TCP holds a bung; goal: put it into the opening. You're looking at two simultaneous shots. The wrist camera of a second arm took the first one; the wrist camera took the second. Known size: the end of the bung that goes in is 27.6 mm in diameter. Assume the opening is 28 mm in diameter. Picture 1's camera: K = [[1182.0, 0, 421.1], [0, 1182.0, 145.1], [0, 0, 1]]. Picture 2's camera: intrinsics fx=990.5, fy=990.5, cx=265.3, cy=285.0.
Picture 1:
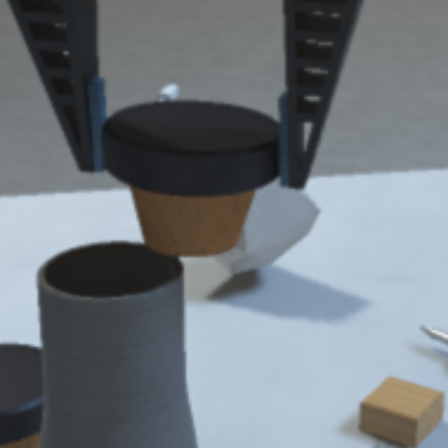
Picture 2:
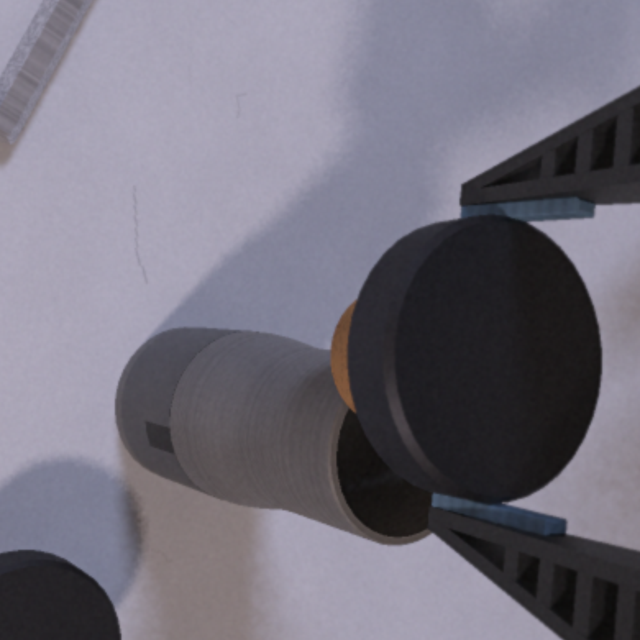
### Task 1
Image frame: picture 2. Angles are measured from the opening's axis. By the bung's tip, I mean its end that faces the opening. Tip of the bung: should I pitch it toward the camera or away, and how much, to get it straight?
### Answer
Toward, 2°
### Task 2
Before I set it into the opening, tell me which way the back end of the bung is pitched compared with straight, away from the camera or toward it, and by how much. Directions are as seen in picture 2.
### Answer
Toward the camera by 2°
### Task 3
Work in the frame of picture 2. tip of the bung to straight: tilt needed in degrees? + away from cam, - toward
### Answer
-2°
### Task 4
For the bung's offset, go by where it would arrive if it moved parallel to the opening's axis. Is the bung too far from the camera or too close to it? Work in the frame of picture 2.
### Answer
Too close to the camera, by 10.4 mm.
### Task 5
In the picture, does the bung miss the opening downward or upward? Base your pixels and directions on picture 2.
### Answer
It misses upward in the picture.
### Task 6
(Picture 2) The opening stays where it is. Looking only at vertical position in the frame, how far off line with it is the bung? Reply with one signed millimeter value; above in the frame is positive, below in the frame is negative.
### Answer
+14.5 mm
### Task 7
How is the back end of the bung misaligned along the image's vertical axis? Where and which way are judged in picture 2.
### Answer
Tilted up
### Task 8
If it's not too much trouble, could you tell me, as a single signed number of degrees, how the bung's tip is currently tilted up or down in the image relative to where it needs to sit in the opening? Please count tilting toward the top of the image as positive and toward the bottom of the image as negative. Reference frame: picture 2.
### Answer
-3°
